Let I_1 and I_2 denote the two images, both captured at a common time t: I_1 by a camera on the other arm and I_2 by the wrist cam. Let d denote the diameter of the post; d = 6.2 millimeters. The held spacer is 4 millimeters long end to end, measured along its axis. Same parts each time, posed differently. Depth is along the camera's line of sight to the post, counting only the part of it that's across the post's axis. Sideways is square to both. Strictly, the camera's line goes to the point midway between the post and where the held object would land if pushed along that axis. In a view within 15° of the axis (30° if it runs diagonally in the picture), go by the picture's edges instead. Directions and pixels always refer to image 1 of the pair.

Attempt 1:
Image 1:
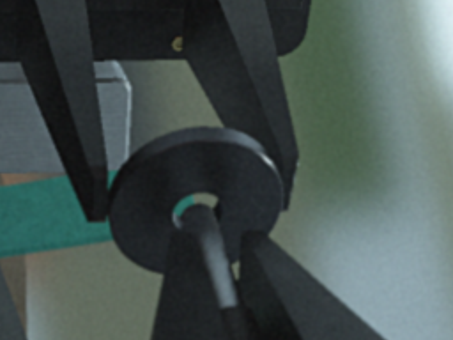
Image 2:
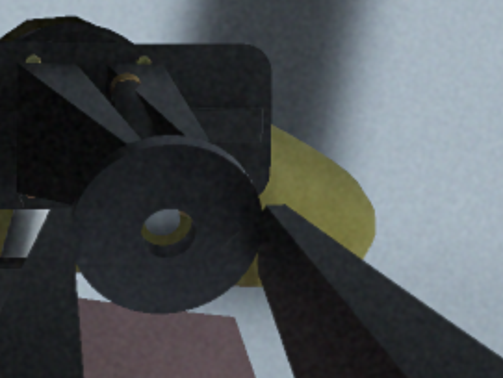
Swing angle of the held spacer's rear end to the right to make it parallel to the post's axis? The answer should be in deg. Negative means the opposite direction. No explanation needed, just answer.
0
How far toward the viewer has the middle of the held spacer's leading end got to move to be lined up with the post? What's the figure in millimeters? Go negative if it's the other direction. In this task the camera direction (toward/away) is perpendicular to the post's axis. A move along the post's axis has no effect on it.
0
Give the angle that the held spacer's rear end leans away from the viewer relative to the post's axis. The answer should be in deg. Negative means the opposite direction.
0
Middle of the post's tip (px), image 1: (196, 215)
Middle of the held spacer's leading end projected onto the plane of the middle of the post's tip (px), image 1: (198, 215)
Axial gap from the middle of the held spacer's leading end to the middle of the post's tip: 1 mm

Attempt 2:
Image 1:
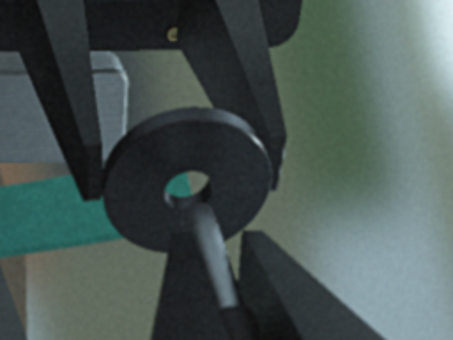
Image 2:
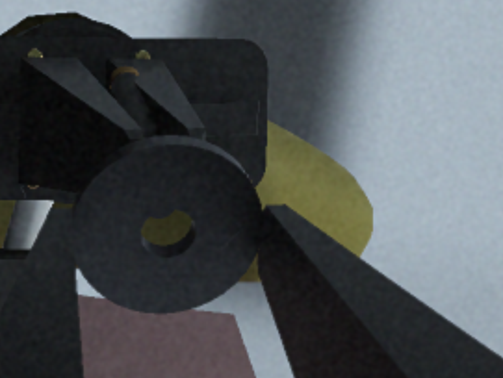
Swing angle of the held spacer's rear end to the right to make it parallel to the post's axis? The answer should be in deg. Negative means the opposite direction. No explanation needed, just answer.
0
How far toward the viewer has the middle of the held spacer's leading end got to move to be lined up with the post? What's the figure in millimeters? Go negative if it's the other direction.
0
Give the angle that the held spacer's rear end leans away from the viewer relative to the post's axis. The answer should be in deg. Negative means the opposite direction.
0
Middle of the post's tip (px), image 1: (196, 215)
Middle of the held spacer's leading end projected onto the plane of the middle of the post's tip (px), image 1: (196, 215)
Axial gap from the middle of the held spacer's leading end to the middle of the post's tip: 7 mm

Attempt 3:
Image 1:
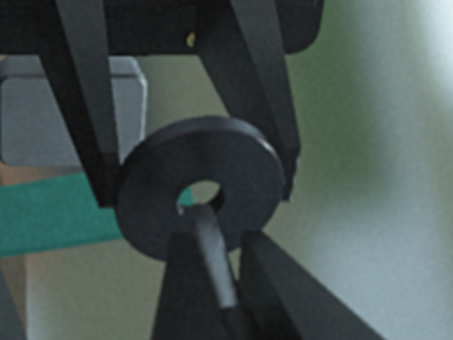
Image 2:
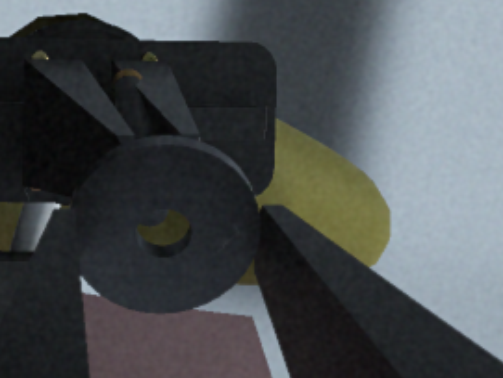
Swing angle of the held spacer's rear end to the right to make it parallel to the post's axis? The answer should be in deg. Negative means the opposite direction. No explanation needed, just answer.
+3
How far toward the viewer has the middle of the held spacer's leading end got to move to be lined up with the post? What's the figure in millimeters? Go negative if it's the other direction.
+1
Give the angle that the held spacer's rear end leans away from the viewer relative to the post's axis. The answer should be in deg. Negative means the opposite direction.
-1
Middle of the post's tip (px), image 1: (196, 215)
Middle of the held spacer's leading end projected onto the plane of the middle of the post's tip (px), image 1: (206, 215)
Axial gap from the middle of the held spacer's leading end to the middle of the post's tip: 4 mm

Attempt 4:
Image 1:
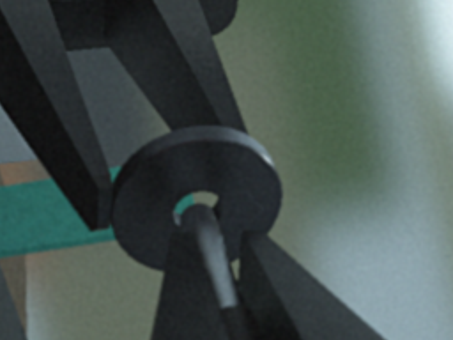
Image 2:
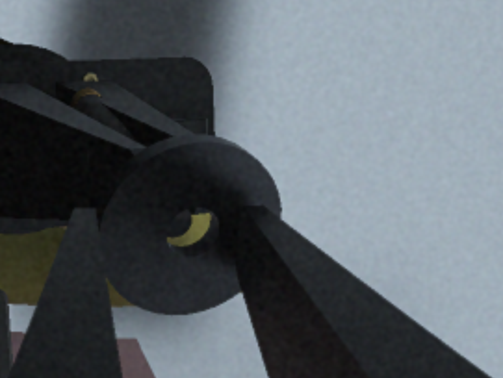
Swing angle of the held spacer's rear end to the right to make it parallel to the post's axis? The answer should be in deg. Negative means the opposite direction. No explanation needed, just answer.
0
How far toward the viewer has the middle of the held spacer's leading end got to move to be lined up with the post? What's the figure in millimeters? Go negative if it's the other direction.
+1
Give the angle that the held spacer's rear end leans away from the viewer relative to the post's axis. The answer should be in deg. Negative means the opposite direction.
0
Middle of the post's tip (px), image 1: (196, 215)
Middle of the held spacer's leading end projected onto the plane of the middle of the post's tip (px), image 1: (201, 219)
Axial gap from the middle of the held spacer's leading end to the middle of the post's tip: 2 mm

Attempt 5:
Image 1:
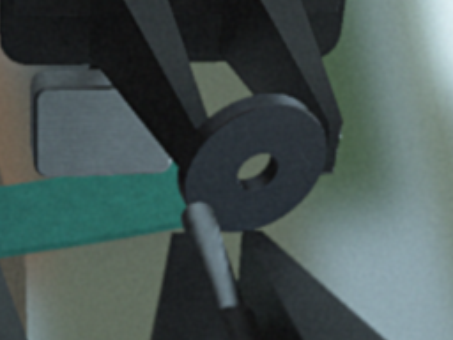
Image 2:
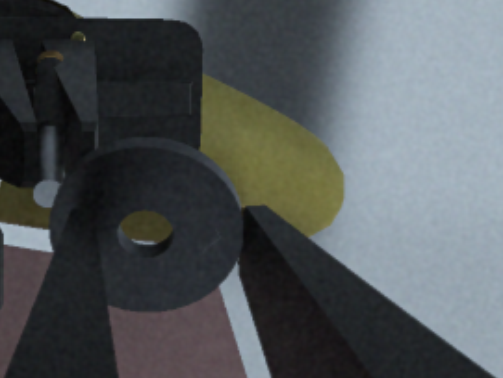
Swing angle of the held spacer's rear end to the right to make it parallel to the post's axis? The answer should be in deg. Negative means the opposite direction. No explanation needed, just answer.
+9
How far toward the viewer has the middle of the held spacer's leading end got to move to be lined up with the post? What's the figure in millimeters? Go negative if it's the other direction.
+10
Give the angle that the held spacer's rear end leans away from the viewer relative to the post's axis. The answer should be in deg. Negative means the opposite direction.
-3
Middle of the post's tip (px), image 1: (196, 215)
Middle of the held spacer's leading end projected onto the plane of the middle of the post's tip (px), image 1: (281, 224)
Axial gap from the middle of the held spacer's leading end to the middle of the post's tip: 17 mm

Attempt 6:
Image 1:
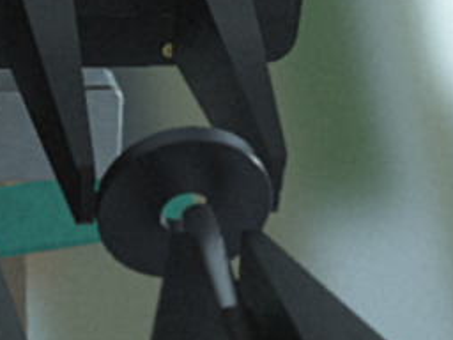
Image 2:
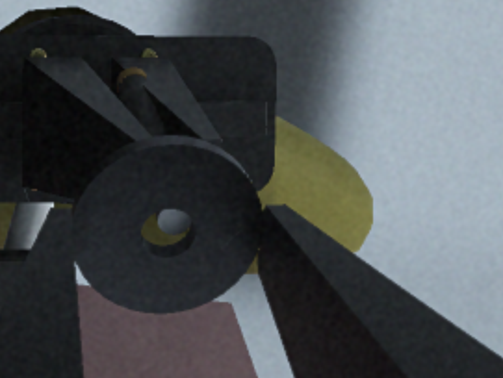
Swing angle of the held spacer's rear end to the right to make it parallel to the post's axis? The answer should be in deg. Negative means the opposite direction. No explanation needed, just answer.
+1
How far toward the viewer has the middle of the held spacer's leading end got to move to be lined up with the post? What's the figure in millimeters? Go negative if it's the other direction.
-1
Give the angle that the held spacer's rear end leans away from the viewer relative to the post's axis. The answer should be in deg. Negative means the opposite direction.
+1
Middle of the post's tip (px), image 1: (196, 215)
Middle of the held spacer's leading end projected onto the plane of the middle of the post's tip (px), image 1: (186, 215)
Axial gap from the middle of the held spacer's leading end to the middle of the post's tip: 0 mm
